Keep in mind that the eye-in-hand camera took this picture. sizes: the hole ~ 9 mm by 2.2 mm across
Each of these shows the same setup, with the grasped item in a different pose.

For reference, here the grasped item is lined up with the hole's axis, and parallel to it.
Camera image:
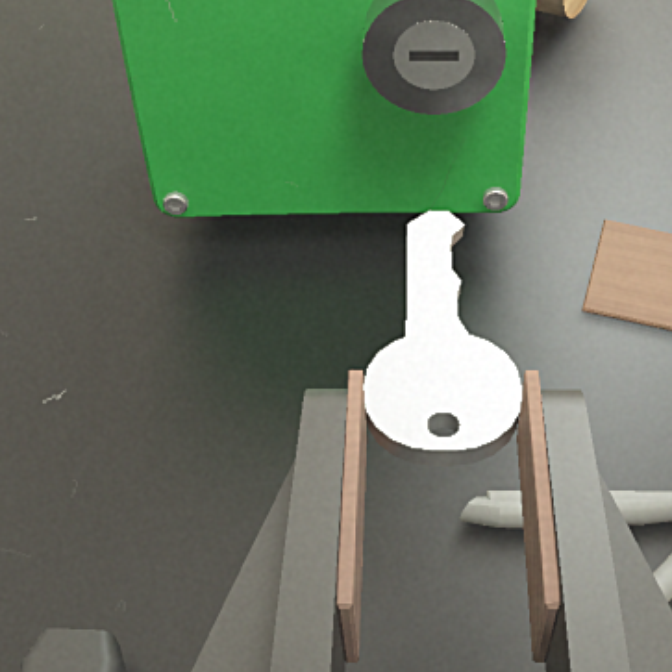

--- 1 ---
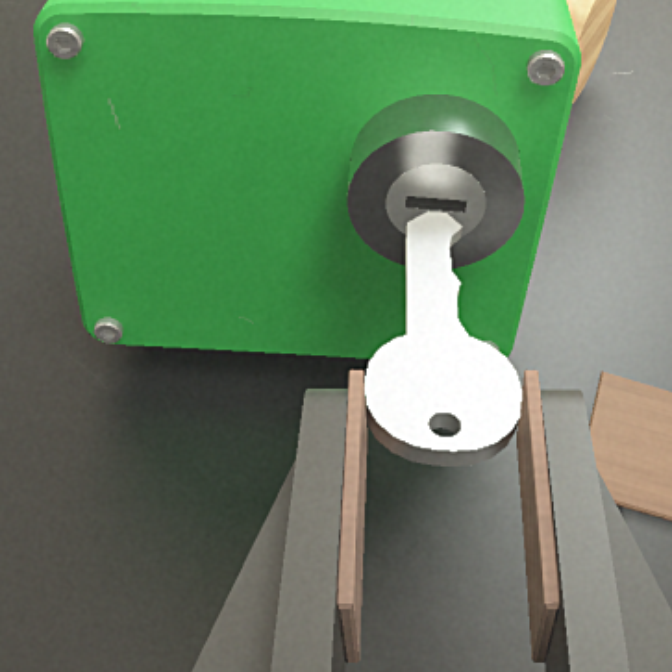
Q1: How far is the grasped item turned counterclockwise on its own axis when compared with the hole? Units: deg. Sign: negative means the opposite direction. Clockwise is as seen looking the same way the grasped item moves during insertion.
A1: 0
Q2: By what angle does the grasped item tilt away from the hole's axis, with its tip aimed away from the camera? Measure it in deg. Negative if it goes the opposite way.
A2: 0
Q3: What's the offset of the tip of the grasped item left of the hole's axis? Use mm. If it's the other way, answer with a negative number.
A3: -0.1
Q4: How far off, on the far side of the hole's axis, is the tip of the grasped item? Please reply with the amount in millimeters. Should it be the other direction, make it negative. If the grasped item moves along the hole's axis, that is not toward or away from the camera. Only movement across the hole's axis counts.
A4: 0.0
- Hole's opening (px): (436, 204)
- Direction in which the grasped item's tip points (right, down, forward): [-0.01, -0.80, 0.61]

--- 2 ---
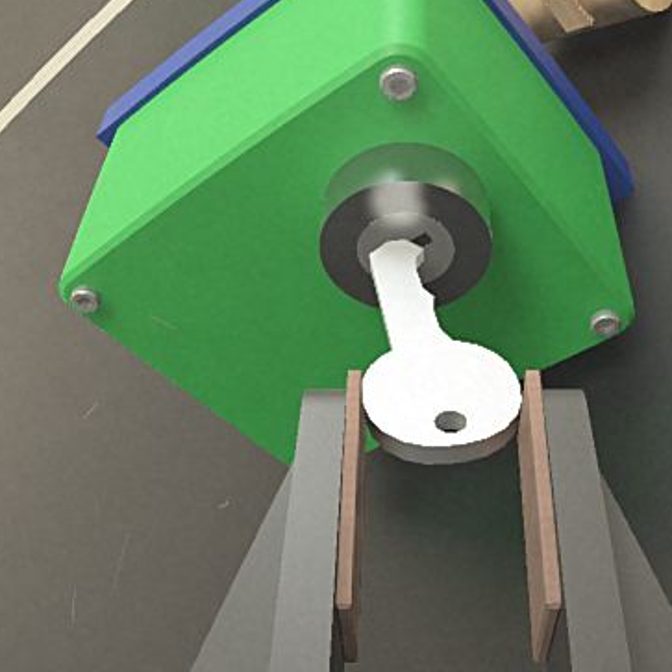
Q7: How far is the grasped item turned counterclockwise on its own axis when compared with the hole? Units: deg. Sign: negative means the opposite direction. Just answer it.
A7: -37
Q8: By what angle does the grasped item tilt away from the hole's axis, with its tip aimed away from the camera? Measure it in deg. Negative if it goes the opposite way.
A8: 8
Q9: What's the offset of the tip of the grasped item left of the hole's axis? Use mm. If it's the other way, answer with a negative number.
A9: 1.3
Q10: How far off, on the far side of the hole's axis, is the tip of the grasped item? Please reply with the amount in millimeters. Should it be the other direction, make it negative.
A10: -2.8
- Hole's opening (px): (405, 250)
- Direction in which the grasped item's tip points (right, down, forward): [-0.17, -0.70, 0.69]
